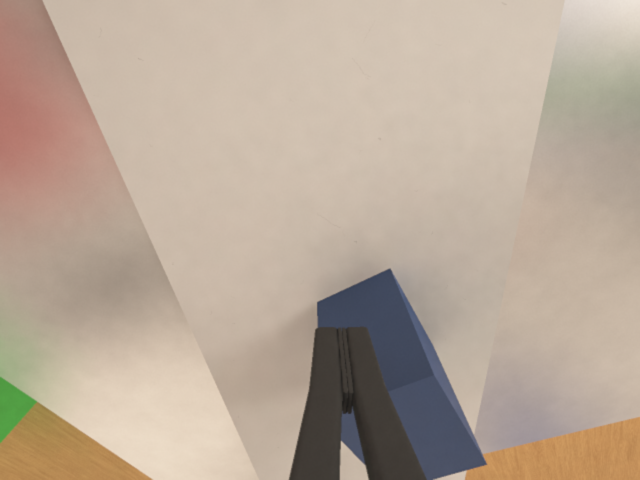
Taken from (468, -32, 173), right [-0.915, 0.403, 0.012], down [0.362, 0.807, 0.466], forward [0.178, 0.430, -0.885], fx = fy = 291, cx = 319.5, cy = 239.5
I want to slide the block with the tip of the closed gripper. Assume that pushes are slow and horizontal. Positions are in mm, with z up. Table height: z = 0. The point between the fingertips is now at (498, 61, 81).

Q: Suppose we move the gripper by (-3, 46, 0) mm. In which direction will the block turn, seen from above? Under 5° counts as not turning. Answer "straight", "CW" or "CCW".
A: straight
